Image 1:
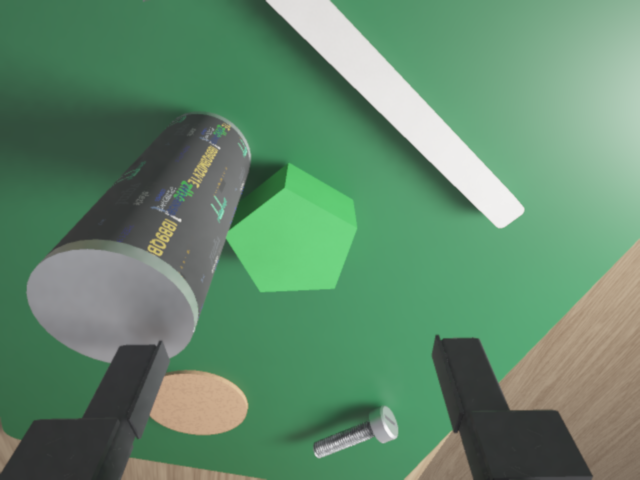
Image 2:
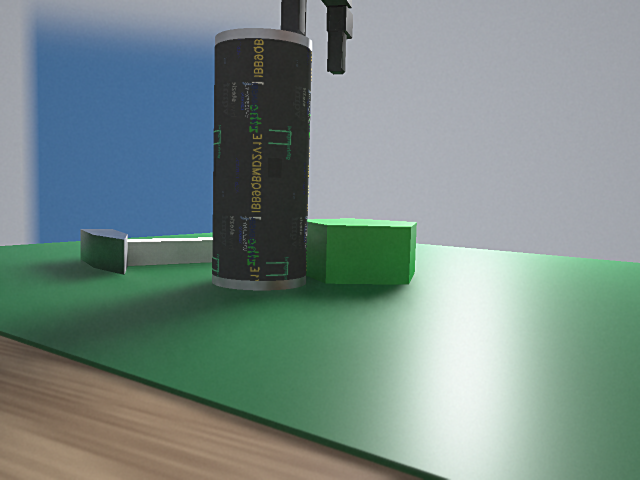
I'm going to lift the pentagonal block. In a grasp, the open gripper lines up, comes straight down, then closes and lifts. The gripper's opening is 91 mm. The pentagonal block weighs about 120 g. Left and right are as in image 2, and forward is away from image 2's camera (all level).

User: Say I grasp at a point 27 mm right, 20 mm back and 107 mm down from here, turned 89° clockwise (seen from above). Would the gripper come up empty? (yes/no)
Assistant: no
